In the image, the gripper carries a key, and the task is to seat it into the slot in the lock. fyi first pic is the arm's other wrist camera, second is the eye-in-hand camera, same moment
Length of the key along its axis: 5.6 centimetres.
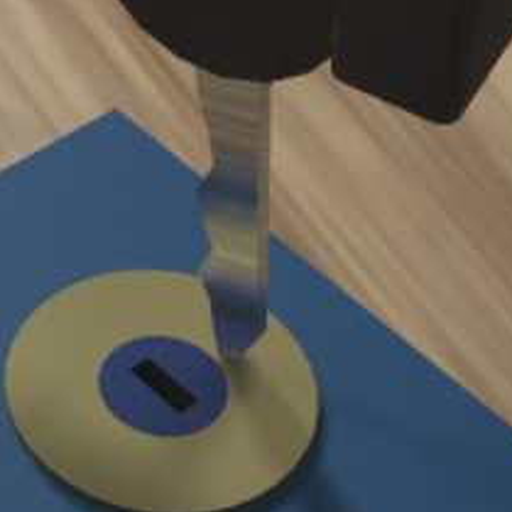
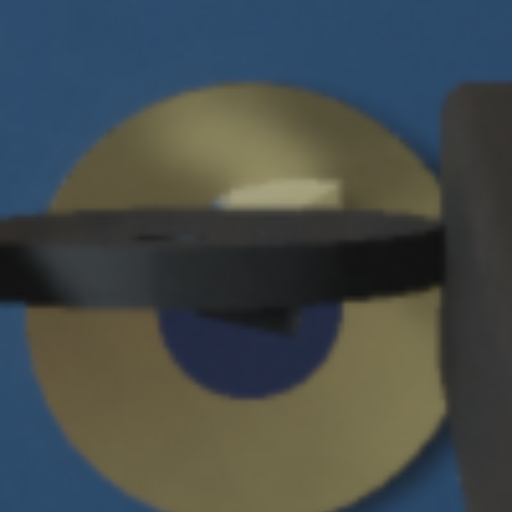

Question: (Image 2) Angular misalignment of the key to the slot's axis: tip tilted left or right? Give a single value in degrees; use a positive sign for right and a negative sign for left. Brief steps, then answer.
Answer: Tip at (298, 195)
50 mm back along its center line: (171, 267)
If it were straight, that would be at (385, 337)
The difference has a component of 211.4 px left
At about 19.77 px/mm, that's 211.4 / 19.77 = 10.7 mm
Its rear end leans asin(10.7 / 50) = 12° that way, so its tip points right
=> 12
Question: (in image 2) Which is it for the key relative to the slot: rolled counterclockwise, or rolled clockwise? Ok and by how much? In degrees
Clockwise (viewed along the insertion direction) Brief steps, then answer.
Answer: Across its tip, its midline runs from (298, 180) to (298, 211)
Matched to the slot, that would run from (302, 180) to (294, 211)
So it's rolled about 15° counterclockwise
=> counterclockwise, 15 degrees
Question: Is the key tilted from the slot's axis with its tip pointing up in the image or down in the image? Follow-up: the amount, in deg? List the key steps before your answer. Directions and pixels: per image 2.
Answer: Tip at (298, 195)
50 mm back along its center line: (171, 267)
If it were straight, that would be at (385, 337)
The difference has a component of 66.7 px up in the image
At about 19.55 px/mm, that's 66.7 / 19.55 = 3.4 mm
Its rear end leans asin(3.4 / 50) = 4° that way, so its tip points down in the image
=> down, 4 degrees
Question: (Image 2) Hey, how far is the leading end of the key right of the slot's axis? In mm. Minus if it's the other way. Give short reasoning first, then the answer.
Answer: Tip at (298, 195), slot at (250, 307)
Gap along the axis ≈ 0.4 mm
Pushed straight in, it lands at (297, 194)
Its miss has a component of 47.2 px right
Scale that way ≈ 15.13 px/mm
Offset = 47.2 / 15.13 = 3.1 mm
=> 3.1
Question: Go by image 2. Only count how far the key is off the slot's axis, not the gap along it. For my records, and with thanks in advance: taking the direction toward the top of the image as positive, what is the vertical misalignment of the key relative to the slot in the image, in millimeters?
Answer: +7.5 mm
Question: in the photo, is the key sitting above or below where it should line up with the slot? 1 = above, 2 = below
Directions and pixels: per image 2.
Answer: 1
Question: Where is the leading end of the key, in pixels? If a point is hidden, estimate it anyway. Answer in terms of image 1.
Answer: (232, 350)
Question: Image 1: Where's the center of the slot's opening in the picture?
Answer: (163, 385)
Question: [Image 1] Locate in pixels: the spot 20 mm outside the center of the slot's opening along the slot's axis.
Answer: (190, 232)
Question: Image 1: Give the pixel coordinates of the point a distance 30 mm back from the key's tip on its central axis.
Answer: (231, 63)
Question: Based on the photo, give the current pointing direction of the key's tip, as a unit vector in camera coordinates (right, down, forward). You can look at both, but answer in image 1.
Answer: [0.00, 0.68, 0.74]
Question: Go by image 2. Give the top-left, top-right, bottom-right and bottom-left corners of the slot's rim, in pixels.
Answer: (203, 277), (305, 300), (295, 338), (194, 314)
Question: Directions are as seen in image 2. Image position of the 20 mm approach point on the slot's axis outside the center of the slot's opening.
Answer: (274, 366)
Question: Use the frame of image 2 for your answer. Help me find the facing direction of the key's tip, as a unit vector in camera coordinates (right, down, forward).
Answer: [0.18, -0.04, 0.98]
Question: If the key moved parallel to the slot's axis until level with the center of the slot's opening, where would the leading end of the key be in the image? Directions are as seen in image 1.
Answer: (231, 353)
